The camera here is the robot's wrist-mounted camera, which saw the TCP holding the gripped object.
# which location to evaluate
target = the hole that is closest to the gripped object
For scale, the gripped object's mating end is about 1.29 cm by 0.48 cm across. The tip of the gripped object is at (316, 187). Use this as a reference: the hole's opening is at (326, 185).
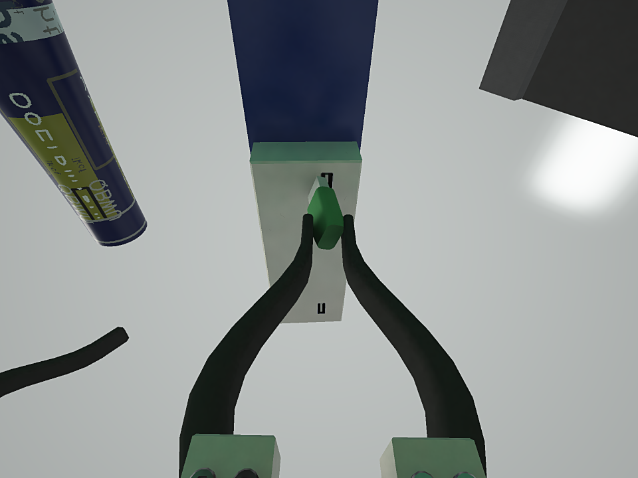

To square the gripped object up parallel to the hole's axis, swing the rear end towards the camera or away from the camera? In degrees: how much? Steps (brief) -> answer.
If it were straight, the gripped object would be seen about 34° from end-on
It's seen about 38° from end-on
Its rear end leans 38 - 34 = 4° away from the camera, so its tip points towards the camera
Answer: towards, 4 deg
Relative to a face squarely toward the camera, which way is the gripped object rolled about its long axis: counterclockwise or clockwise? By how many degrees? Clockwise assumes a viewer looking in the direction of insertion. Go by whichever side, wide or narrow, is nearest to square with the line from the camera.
clockwise, 34 deg
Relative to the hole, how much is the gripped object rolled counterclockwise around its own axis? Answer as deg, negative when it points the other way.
-20
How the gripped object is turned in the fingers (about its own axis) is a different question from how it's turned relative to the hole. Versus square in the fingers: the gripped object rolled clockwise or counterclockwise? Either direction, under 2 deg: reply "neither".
clockwise
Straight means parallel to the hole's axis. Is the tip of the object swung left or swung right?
It's swung left.
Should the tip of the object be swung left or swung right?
It should be swung right.
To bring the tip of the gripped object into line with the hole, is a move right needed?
yes
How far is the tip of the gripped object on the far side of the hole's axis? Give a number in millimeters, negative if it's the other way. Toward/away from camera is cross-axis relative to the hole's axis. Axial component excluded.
-0.7
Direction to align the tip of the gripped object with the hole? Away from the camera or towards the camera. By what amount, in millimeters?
away, 0.7 mm
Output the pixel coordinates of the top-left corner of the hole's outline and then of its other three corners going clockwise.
(321, 172), (332, 172), (331, 196), (320, 196)
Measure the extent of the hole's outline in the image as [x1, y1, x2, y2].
[320, 172, 332, 196]
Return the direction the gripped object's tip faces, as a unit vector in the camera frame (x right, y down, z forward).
[-0.17, -0.72, 0.67]
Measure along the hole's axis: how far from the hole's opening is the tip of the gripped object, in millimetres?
2.3 mm
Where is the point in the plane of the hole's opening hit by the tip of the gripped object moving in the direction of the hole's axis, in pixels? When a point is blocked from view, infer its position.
(316, 185)
